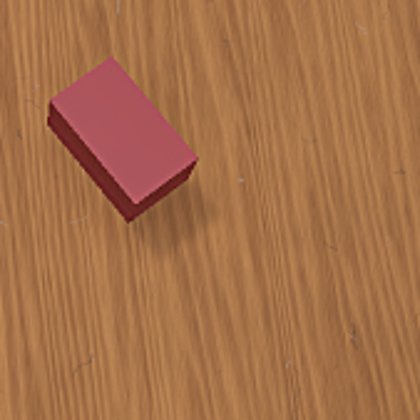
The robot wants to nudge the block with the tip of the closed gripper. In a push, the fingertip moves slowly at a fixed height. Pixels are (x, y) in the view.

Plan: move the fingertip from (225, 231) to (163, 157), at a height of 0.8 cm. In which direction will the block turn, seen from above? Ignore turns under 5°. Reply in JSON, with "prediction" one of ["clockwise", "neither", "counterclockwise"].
{"prediction": "counterclockwise"}
